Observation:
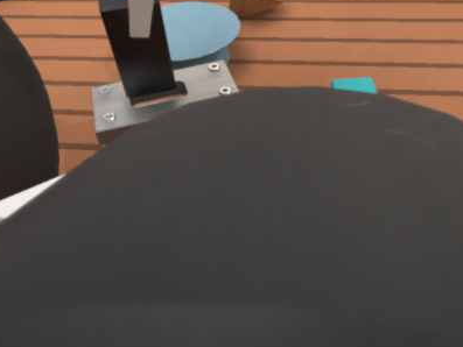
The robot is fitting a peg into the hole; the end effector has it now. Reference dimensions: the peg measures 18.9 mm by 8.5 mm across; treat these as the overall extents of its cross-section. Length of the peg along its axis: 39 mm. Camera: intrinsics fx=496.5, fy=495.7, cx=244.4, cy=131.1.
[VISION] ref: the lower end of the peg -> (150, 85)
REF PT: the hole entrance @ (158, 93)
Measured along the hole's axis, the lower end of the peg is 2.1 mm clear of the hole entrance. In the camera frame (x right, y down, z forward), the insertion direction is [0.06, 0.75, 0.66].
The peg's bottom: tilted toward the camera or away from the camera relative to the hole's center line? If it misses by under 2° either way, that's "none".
Away

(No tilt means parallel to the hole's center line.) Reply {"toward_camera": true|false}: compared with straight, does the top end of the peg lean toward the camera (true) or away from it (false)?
{"toward_camera": true}
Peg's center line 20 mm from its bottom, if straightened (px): (140, 39)
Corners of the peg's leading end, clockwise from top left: (124, 82), (173, 73), (176, 89), (126, 98)
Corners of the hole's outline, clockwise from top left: (127, 91), (183, 79), (189, 95), (131, 108)

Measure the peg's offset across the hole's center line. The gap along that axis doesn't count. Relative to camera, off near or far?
Far
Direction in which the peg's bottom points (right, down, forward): [0.03, 0.63, 0.77]
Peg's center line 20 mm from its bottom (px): (140, 45)
